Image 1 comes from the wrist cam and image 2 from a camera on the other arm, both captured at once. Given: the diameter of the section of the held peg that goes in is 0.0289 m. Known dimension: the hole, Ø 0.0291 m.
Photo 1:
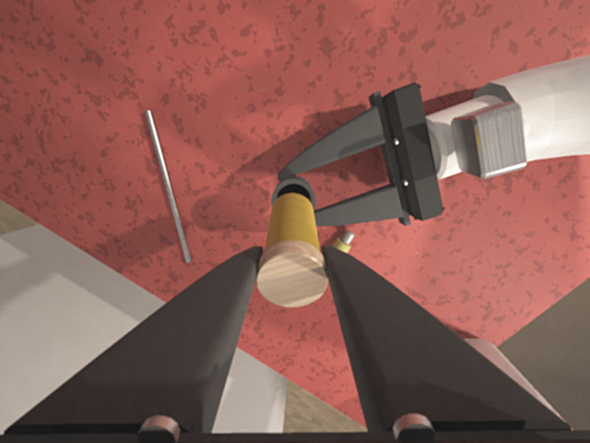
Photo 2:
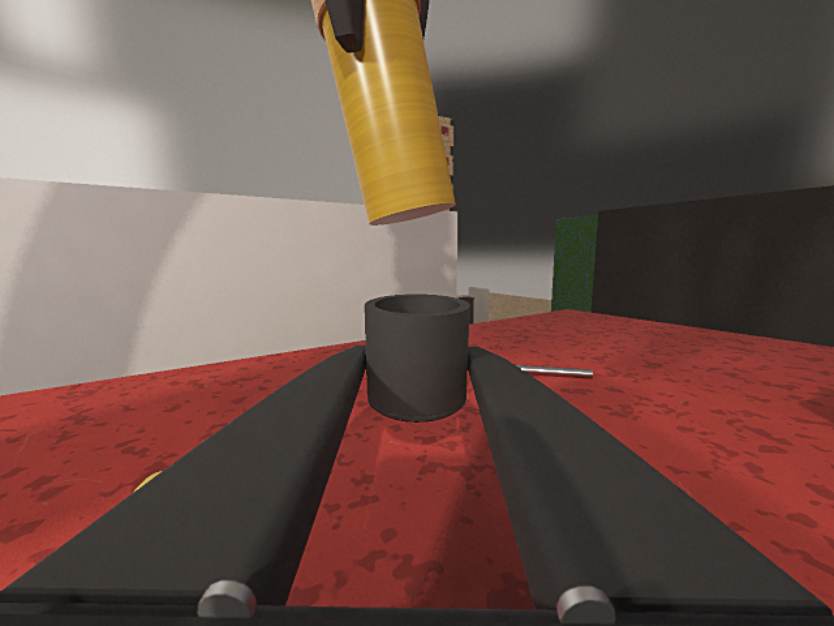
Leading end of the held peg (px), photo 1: (292, 213)
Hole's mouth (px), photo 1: (293, 201)
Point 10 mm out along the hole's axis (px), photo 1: (293, 204)
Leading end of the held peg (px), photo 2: (412, 214)
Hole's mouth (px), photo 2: (417, 303)
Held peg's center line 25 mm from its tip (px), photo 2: (394, 135)
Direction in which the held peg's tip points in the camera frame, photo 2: [0.22, 0.96, 0.16]
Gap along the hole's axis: 29.4 mm
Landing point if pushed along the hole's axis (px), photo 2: (412, 302)
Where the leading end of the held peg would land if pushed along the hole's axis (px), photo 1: (292, 204)

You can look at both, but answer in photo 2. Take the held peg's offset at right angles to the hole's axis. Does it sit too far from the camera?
Yes.

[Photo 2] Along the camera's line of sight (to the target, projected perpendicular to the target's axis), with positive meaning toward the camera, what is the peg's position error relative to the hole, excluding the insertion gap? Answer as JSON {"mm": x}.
{"mm": -1.6}

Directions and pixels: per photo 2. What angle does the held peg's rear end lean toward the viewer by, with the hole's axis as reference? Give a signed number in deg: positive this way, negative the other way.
-4

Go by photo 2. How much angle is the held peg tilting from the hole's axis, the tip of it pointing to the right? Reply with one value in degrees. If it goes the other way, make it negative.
13

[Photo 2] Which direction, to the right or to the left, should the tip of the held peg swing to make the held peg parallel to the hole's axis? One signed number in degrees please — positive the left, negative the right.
13
